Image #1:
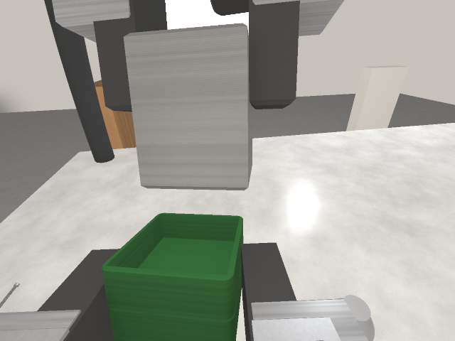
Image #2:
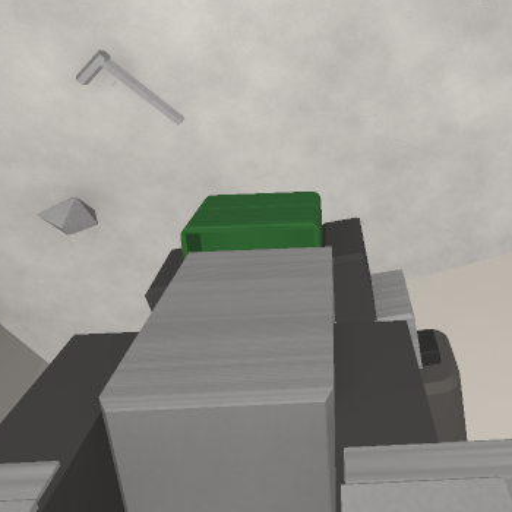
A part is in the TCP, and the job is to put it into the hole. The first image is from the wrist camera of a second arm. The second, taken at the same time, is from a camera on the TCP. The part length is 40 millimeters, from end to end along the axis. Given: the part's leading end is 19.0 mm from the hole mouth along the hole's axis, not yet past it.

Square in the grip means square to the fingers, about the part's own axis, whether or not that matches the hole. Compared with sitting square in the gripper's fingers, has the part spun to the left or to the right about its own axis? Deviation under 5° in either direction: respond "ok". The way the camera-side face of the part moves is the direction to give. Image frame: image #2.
ok
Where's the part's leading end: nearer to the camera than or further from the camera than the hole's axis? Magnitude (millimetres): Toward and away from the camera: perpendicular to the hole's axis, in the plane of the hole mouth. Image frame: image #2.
8 mm nearer
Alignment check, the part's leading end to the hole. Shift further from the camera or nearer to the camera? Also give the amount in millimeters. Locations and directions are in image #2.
8 mm further
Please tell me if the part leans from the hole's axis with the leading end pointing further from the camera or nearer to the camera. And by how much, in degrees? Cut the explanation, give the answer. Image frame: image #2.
0°
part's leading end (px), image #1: (206, 176)
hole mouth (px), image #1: (185, 236)
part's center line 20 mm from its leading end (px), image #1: (203, 116)
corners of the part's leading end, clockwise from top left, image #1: (147, 188), (181, 167), (249, 168), (244, 190)
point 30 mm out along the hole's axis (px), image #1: (178, 147)
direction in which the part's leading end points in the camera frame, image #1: [0.02, 0.98, 0.21]
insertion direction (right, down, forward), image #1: [0.02, 0.98, 0.21]
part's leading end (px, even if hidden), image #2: (267, 307)
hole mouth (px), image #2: (254, 287)
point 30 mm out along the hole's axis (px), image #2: (231, 370)
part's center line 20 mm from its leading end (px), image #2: (252, 375)
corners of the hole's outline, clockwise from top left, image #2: (185, 233), (313, 228), (319, 336), (200, 341)
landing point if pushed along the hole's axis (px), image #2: (276, 263)
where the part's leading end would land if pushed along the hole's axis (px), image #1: (208, 227)
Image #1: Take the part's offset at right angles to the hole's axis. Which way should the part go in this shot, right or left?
It should go left.
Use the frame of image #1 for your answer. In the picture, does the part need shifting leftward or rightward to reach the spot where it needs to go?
It needs shifting leftward.
